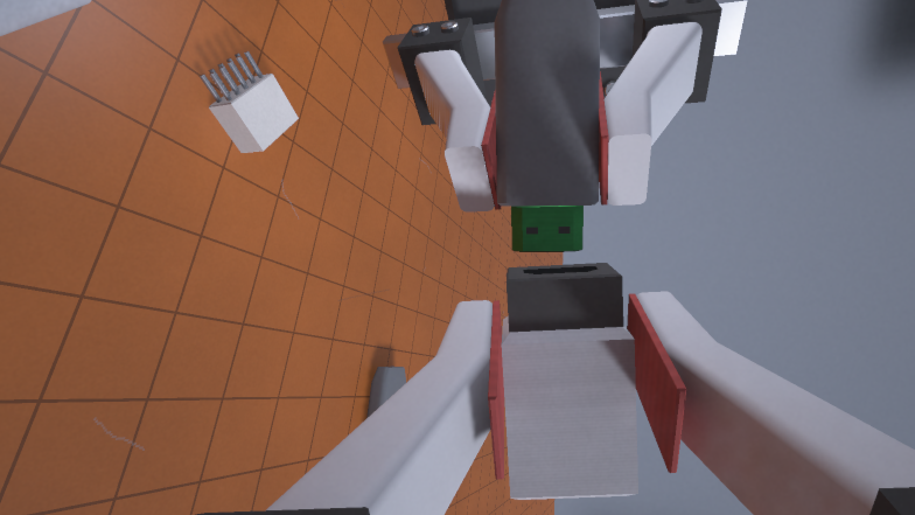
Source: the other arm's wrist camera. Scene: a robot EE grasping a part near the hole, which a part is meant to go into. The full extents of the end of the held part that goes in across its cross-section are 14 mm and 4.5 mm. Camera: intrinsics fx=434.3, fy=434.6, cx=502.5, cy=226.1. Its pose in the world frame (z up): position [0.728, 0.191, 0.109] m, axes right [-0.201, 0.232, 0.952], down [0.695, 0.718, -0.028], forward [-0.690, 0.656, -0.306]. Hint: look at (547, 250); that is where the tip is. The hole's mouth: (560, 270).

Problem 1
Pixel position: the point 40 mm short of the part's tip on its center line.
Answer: (546, 40)
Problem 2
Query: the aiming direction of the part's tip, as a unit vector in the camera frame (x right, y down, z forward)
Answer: [0.01, 0.99, 0.10]
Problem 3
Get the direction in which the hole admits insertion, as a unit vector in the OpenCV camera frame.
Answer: [0.06, 0.99, 0.10]
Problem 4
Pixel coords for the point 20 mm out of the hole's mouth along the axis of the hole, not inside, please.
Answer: (555, 168)
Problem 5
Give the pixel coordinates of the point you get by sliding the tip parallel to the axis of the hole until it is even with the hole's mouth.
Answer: (548, 270)
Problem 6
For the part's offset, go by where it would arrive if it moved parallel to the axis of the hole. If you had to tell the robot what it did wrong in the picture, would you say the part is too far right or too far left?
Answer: I'd say it's too far left.
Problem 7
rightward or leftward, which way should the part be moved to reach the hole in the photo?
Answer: rightward
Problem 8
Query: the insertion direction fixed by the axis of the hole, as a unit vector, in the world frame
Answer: [0.61, 0.79, -0.01]
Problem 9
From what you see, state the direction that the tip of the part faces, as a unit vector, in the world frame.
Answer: [0.62, 0.79, -0.05]
